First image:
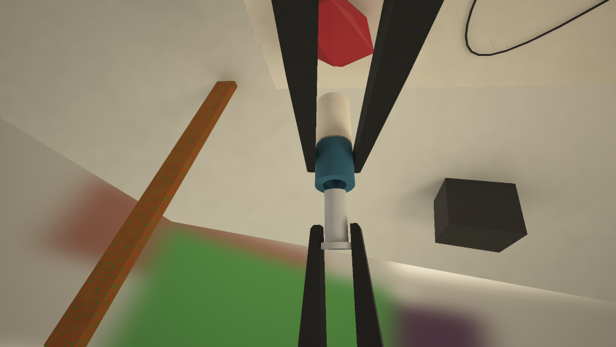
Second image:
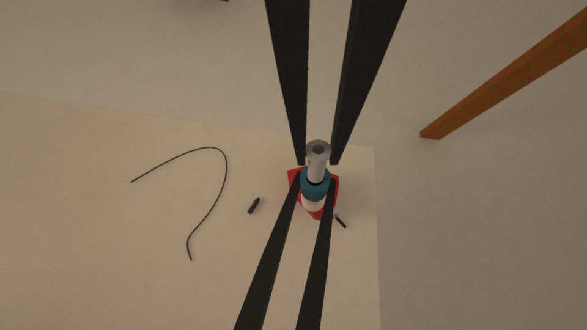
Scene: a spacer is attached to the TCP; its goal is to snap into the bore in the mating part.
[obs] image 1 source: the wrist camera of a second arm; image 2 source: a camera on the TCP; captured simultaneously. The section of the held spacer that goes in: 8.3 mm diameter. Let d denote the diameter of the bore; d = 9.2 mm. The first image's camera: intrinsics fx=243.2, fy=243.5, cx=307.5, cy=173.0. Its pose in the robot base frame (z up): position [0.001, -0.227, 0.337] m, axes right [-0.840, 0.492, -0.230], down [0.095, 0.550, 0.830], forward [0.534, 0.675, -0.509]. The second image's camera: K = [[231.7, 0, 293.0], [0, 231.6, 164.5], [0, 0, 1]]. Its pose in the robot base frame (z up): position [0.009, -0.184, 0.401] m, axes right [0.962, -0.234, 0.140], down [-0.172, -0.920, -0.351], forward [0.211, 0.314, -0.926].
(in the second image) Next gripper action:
Tilt the spacer's back end 11° nearer to the camera, pivoting on its leading end. Then push it straight in.
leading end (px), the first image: [334, 191]
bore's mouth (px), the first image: [334, 185]
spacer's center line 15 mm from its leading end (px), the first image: [336, 231]
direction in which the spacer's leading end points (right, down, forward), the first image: [0.01, -0.94, 0.35]
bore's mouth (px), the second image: [315, 177]
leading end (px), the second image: [315, 175]
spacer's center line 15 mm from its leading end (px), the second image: [317, 157]
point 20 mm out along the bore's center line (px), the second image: [316, 160]
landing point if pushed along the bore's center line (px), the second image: [315, 177]
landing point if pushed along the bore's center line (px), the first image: [334, 185]
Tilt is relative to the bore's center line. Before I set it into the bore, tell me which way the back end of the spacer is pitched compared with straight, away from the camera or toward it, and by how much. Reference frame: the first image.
Away from the camera by 11°
